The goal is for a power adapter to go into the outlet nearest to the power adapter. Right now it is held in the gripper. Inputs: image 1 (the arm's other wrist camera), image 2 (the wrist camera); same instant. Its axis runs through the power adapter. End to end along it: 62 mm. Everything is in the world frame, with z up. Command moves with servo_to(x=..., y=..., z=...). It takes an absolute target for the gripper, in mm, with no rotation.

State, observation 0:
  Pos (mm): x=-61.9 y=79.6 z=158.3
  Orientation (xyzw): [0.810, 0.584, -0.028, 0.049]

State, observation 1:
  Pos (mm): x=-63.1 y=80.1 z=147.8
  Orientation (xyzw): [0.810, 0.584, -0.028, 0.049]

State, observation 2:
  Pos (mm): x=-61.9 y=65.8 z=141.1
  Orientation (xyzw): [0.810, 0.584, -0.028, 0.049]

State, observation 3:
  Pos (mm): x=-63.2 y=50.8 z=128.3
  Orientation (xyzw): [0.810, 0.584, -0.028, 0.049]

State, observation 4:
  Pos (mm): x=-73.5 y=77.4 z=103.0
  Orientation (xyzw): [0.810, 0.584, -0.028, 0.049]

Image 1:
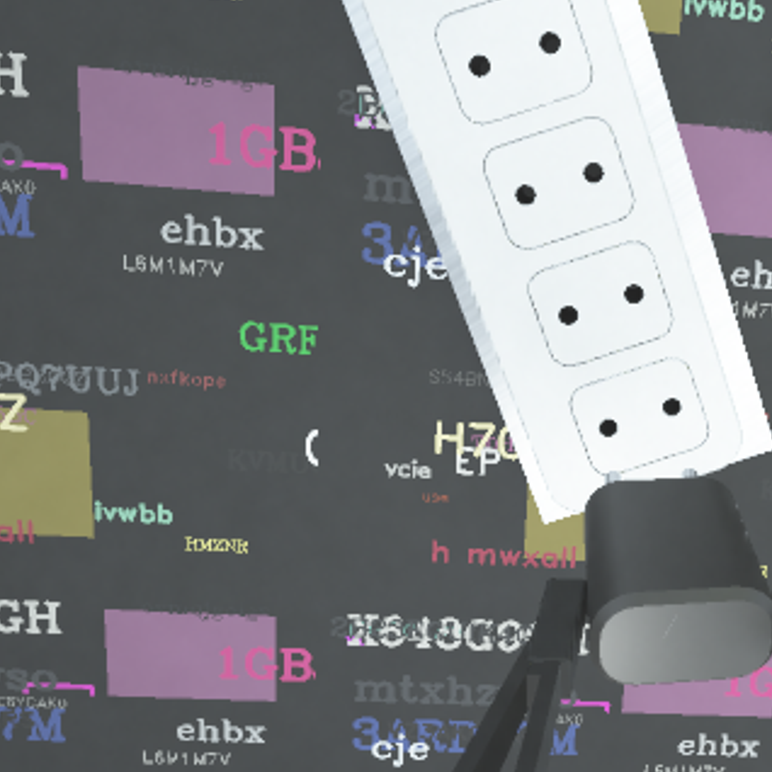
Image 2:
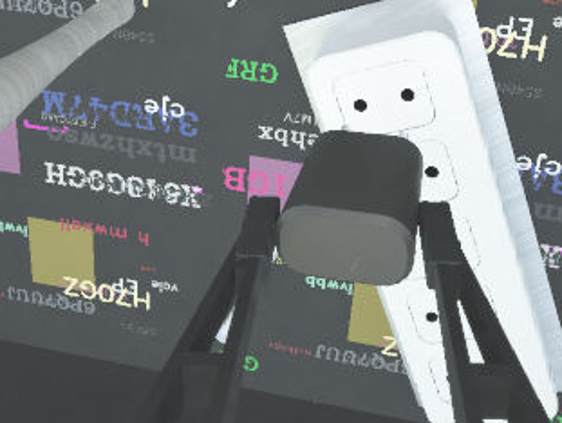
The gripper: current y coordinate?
77.4 mm

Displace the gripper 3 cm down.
servo_to(x=-73.5, y=77.4, z=73.0)
